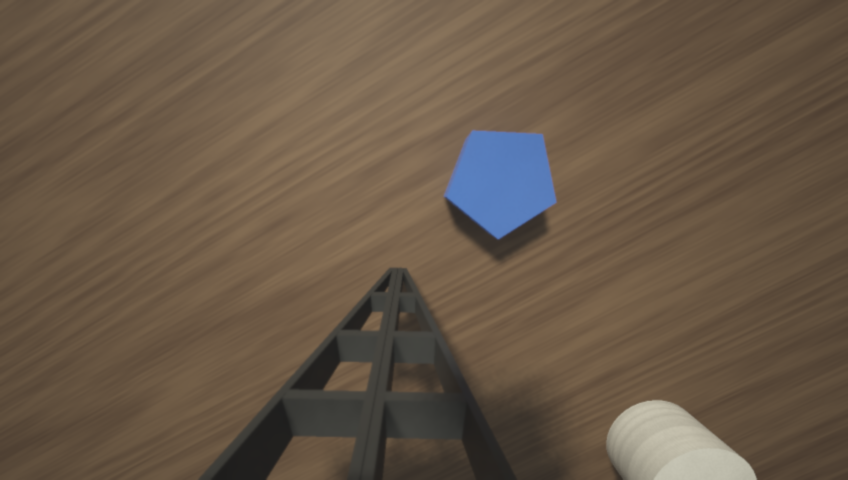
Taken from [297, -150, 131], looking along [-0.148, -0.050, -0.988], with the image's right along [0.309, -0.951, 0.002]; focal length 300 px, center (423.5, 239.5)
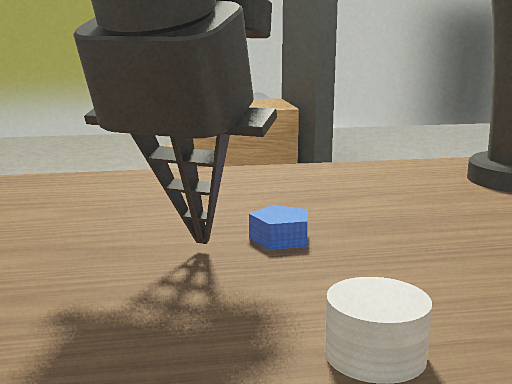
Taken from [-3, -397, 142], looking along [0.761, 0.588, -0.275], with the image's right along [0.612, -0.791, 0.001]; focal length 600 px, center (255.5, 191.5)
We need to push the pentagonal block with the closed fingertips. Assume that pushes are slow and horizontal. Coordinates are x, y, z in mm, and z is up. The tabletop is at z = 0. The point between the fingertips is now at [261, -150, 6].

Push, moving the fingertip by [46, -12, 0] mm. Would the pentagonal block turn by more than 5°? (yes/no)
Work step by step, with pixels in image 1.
The push goes from [398, 272] to [459, 175].
In image 1, it goes mostly up.
The center of mass is at [497, 182].
The push's line passes left of the center of mass.
Pushing up, left of the center of mass, turns it clockwise.
Answer: yes
